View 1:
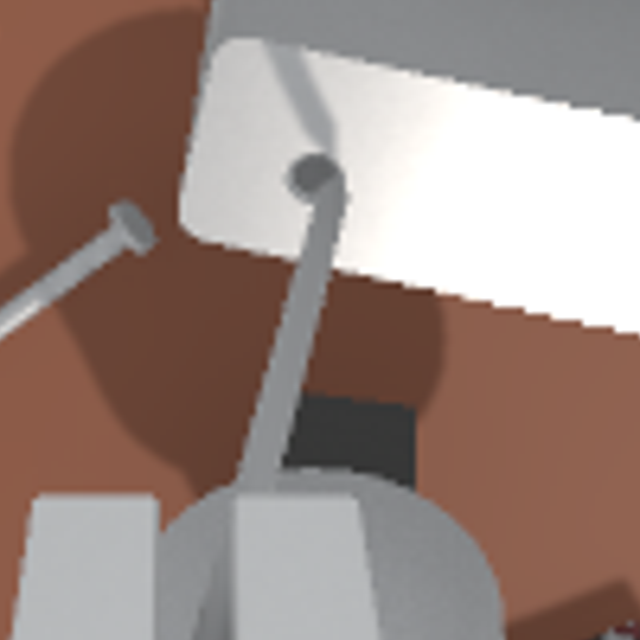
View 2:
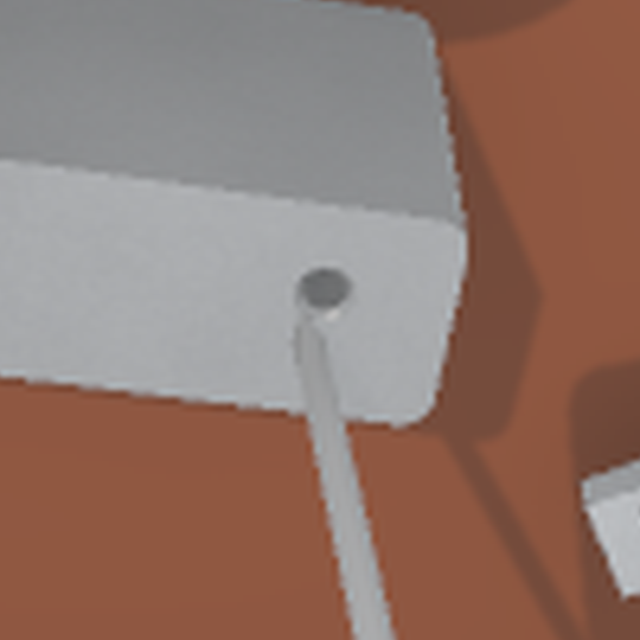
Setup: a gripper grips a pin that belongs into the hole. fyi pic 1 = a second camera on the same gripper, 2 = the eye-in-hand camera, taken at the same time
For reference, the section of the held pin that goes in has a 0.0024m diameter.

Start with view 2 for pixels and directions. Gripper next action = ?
Swing the pin's rear end 5 degrees left and 3 degrees toward the camera, pivoting on its leading end. Shift the pin 1.8 mm right and 0.9 mm toward the camera. Then guide it straight in.
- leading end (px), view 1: (338, 175)
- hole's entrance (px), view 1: (315, 179)
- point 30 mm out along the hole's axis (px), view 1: (298, 400)
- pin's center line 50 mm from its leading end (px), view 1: (238, 548)
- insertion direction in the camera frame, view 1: [0.08, -0.54, 0.84]
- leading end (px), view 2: (302, 314)
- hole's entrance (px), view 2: (325, 294)
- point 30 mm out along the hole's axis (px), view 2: (343, 535)
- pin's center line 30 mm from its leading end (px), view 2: (359, 573)
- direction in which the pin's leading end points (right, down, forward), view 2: [-0.17, -0.64, 0.75]
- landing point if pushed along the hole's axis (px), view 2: (301, 306)
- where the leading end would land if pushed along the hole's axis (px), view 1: (338, 169)
